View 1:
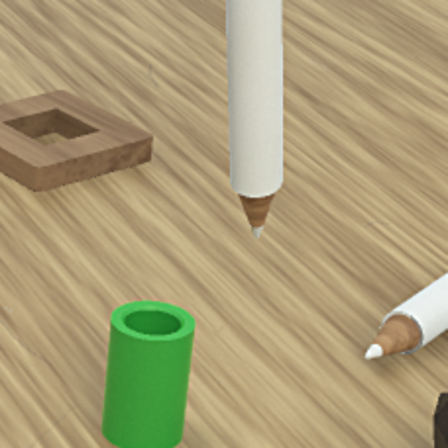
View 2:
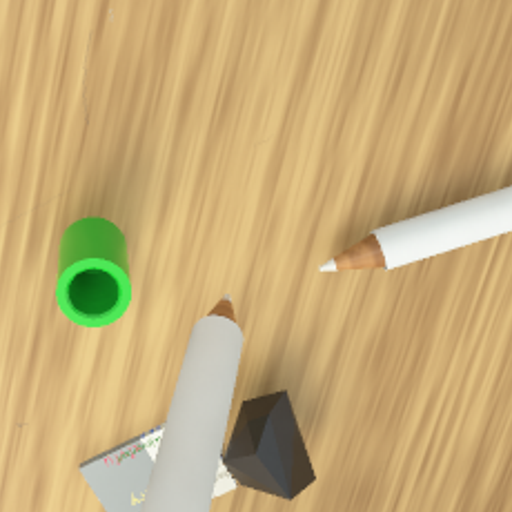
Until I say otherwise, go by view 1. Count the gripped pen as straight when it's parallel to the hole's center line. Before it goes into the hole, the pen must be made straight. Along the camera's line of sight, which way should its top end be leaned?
Away from the camera
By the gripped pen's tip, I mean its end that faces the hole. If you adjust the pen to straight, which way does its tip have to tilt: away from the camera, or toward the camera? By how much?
Toward the camera, 17 degrees
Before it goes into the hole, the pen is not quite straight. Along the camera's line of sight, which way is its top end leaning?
Toward the camera
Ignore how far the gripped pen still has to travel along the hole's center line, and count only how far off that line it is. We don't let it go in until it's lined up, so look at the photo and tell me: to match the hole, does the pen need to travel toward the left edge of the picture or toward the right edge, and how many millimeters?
Toward the left edge, 17 mm
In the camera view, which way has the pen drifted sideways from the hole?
To the right
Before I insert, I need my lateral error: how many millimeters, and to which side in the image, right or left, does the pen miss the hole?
17 mm, right
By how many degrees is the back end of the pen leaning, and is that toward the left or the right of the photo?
6°, toward the left.
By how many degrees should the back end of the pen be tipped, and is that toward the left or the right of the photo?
6°, toward the right.
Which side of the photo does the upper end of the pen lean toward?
The left.
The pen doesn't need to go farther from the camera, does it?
No, it doesn't.
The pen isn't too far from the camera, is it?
Yes, it is.
